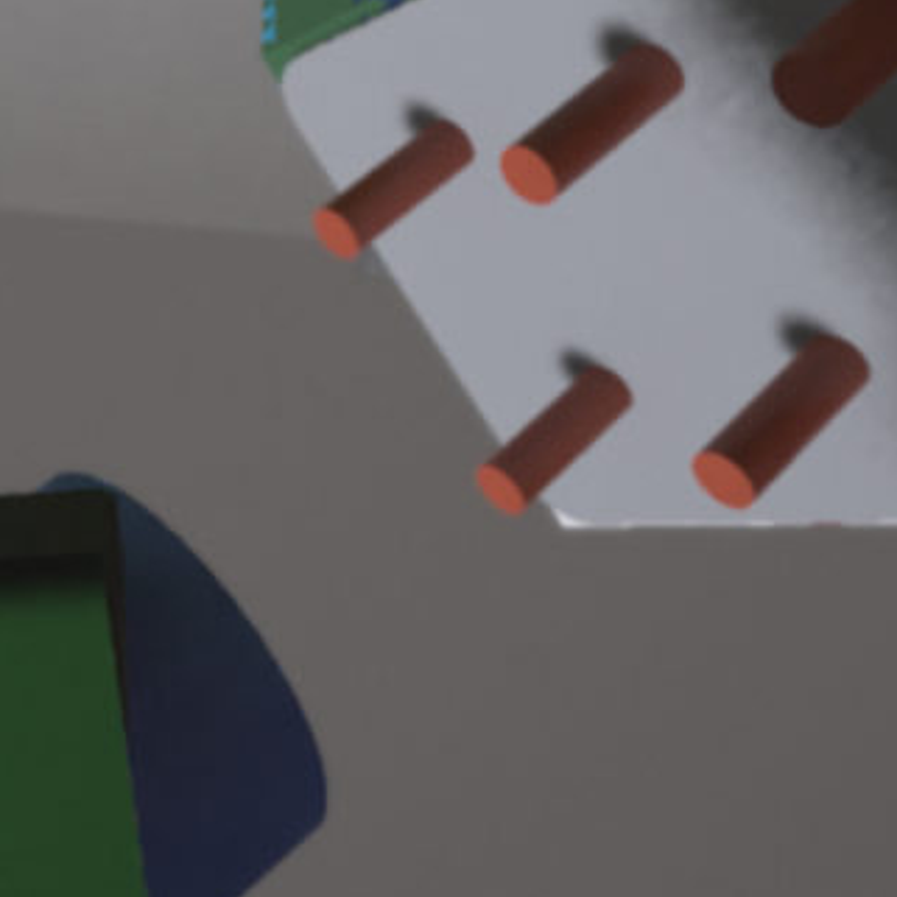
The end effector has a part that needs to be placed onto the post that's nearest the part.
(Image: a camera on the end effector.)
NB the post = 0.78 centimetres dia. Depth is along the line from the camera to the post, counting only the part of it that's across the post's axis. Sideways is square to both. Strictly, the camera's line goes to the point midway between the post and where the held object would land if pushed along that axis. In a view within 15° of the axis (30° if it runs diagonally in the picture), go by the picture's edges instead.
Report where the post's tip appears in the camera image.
(810, 91)
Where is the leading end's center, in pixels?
(179, 649)
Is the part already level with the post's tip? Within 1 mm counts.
no
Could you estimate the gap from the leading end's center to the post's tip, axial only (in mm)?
79.7 mm
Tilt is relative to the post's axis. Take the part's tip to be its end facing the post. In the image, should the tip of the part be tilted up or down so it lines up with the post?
up
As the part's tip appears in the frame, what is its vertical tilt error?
Tip tilted down
